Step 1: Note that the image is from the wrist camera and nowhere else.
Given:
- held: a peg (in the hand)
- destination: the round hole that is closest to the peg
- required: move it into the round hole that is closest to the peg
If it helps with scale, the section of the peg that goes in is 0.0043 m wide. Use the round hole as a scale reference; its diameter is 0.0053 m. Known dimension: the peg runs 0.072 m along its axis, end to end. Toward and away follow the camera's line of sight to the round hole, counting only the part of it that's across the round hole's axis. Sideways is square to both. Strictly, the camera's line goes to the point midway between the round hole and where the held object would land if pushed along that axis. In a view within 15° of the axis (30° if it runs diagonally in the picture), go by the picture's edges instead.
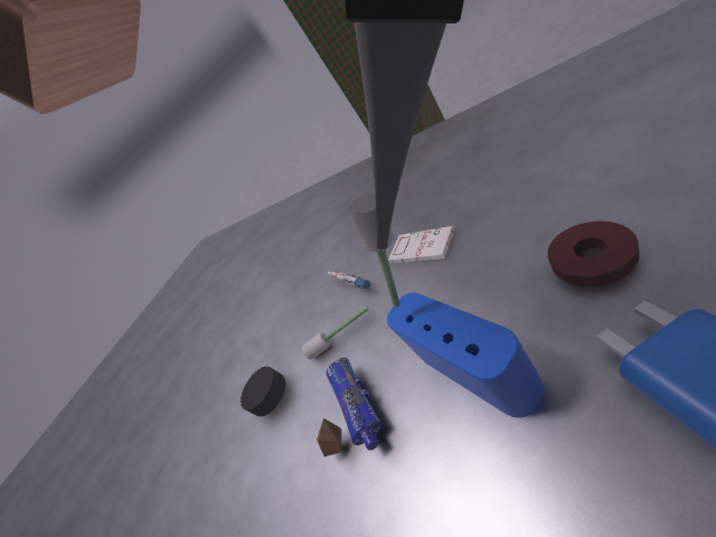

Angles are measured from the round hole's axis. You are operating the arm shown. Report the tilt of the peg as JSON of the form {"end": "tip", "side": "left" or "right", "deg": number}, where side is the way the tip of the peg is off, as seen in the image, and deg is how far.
{"end": "tip", "side": "left", "deg": 16}

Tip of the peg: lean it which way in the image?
Right

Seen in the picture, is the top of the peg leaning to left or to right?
right

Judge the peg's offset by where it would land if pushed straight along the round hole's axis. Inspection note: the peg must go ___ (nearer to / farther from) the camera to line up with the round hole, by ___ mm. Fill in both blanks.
Nearer to, 2.4 mm

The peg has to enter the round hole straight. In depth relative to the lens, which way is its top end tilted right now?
Toward the lens
